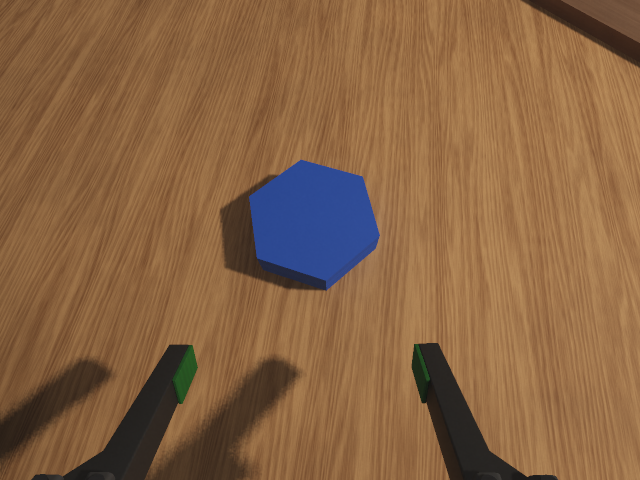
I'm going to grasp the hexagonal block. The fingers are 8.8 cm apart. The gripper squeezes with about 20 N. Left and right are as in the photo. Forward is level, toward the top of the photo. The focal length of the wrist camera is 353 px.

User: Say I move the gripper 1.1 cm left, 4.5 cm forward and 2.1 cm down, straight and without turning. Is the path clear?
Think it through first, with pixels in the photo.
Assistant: Path of the gripper's tip: (303, 355) to (285, 269)
Height above the table: 5.5 cm to 3.4 cm
Nothing is in the way.
Answer: Yes
